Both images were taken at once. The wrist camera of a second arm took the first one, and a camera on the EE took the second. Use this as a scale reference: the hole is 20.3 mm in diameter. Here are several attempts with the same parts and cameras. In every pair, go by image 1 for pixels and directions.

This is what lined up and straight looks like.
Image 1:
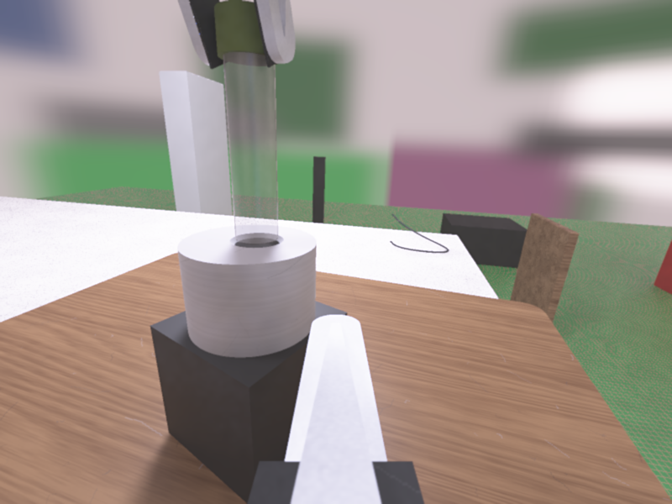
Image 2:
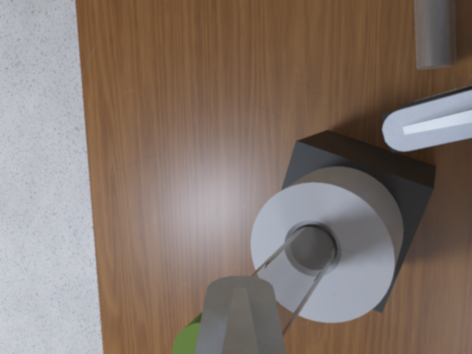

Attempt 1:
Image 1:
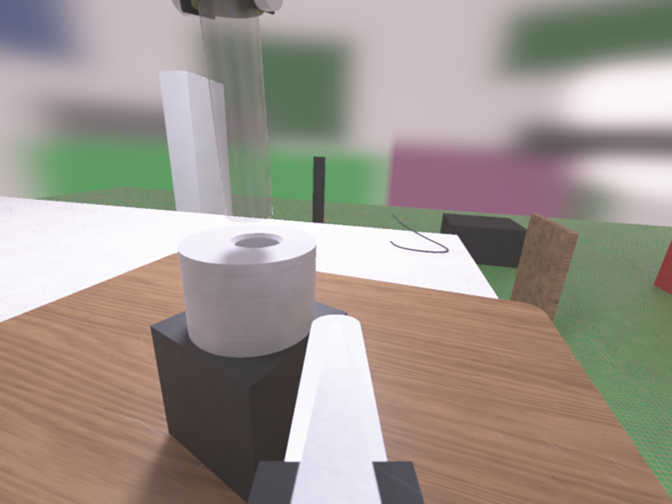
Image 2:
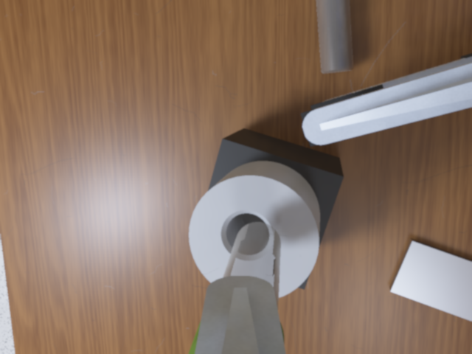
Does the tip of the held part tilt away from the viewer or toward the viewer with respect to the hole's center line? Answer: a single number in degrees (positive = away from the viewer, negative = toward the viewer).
+4
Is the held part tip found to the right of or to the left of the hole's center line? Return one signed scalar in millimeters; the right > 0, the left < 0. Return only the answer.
-2.6
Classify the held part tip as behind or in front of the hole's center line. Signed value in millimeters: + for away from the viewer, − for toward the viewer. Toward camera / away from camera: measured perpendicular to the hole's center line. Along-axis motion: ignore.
-6.7
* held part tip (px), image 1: (250, 216)
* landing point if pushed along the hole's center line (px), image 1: (251, 244)
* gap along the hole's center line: 12.2 mm
